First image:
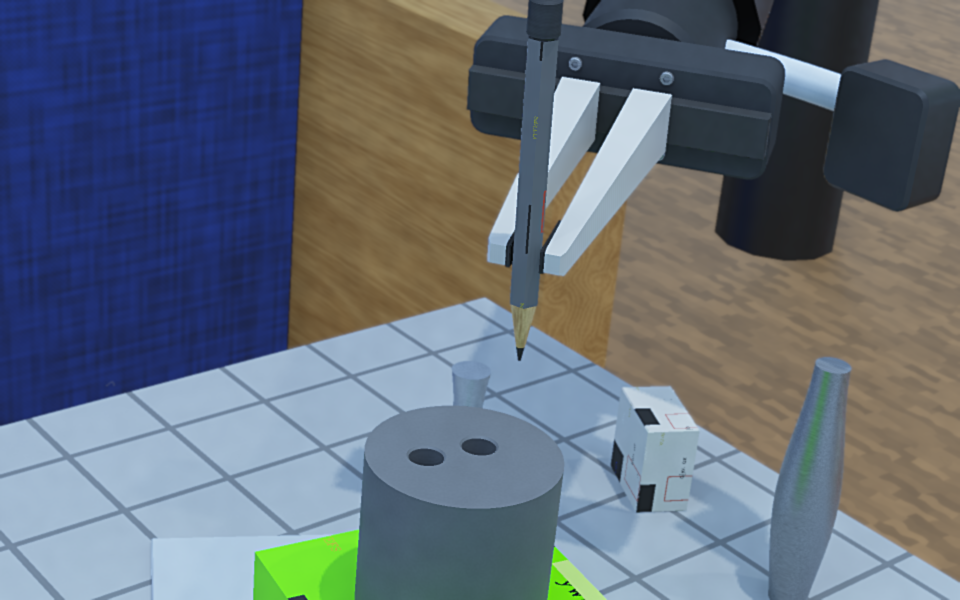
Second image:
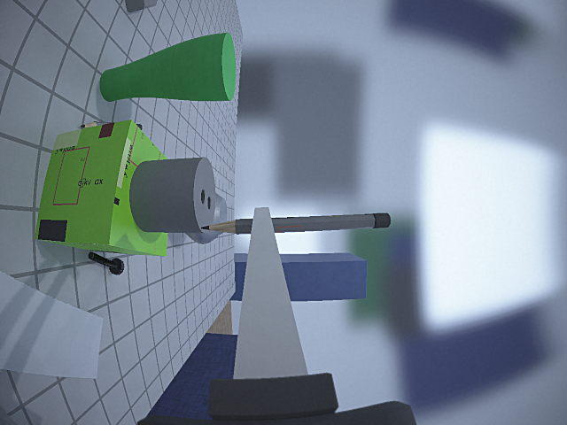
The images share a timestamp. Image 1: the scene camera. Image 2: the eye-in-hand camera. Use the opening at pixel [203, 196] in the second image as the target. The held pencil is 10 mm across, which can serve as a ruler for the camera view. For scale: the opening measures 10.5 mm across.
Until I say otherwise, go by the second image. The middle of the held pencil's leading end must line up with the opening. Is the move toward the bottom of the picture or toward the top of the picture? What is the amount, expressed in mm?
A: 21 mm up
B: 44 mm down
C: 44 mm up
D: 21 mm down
A
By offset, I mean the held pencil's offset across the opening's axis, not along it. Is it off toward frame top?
No
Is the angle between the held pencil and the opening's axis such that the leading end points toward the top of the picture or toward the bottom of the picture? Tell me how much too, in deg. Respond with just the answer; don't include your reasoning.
Down, 2°
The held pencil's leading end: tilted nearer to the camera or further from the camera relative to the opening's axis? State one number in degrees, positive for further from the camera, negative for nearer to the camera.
-5
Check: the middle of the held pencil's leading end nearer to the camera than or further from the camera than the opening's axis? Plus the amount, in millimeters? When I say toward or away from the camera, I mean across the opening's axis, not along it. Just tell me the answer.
Nearer, 35 mm
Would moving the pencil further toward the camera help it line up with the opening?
No
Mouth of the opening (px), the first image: (479, 445)
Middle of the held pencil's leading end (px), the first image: (519, 360)
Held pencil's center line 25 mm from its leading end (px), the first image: (524, 291)
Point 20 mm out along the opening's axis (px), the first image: (485, 386)
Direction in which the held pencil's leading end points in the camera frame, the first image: [-0.05, 0.87, 0.49]
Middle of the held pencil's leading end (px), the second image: (201, 228)
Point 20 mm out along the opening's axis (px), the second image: (229, 196)
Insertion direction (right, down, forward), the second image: [-1.00, 0.00, 0.00]
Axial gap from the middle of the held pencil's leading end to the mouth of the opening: 9 mm
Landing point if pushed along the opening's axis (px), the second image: (187, 227)
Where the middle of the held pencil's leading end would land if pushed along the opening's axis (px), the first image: (516, 386)
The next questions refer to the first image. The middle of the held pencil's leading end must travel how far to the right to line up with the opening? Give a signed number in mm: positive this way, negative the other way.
-10
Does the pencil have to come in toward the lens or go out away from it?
in
